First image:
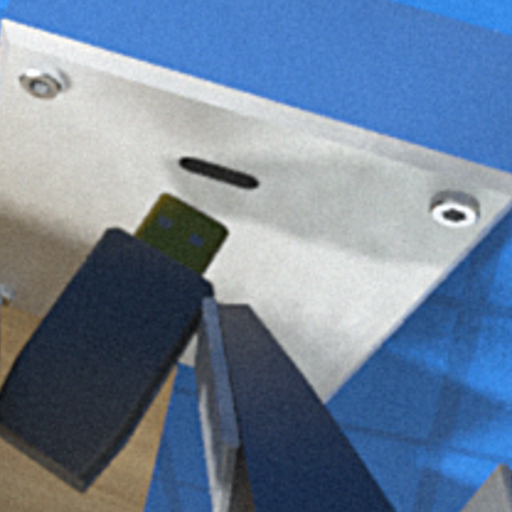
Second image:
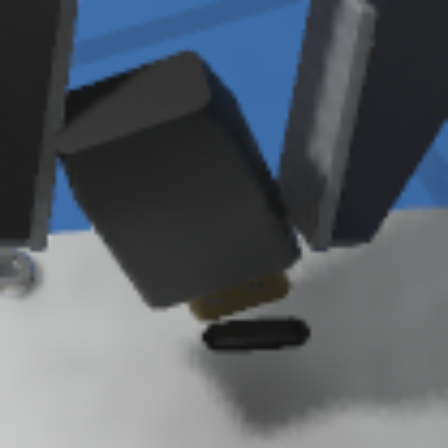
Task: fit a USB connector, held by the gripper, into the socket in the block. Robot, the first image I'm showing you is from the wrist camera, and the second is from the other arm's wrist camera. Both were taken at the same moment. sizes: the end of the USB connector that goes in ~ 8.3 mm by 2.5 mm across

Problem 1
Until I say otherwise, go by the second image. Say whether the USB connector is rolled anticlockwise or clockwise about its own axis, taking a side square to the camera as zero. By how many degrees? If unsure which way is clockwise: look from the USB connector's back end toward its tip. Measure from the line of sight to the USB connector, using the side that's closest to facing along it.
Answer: Clockwise, 13°
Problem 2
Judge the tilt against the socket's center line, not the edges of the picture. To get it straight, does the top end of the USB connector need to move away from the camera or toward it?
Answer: Away
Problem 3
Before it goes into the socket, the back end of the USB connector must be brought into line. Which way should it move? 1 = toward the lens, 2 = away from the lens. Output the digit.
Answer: 2
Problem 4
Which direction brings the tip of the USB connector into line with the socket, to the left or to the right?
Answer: Right
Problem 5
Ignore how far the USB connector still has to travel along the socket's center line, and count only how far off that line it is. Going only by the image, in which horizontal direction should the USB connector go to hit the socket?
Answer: Rightward
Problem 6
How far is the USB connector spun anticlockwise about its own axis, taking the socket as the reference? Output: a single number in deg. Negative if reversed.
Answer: 6
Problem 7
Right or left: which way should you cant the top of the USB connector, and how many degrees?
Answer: Right, 16 degrees
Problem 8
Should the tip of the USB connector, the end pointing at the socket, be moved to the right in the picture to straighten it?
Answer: No
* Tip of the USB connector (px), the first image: (195, 212)
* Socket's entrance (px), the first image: (218, 173)
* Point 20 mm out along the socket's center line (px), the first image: (178, 342)
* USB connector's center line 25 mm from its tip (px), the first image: (63, 411)
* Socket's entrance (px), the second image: (256, 334)
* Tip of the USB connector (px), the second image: (242, 299)
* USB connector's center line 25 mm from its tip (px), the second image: (149, 139)
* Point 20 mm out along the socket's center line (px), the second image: (266, 189)
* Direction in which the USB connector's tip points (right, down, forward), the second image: [0.31, 0.51, 0.80]
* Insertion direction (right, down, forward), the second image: [0.03, 0.62, 0.78]
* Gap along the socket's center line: 5.6 mm
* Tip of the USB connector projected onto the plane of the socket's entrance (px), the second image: (240, 335)
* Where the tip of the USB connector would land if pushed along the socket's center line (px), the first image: (206, 169)
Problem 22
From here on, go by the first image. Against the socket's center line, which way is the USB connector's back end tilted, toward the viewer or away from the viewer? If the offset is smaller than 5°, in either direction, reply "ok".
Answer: ok
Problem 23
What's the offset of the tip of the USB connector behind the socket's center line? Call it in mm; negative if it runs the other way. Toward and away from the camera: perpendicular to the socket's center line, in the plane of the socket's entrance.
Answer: -0.1
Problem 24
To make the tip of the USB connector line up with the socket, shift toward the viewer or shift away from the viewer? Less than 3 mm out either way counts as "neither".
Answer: neither
